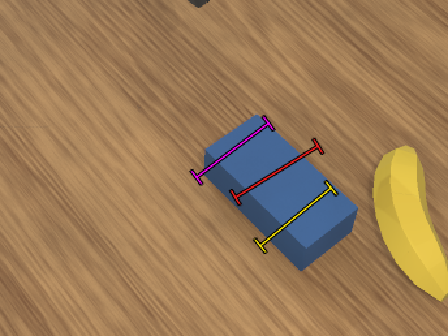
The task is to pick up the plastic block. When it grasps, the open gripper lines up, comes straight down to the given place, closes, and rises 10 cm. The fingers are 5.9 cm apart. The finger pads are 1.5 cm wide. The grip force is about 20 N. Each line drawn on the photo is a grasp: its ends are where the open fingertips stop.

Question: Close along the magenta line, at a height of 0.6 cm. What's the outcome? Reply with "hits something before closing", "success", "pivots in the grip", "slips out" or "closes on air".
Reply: success
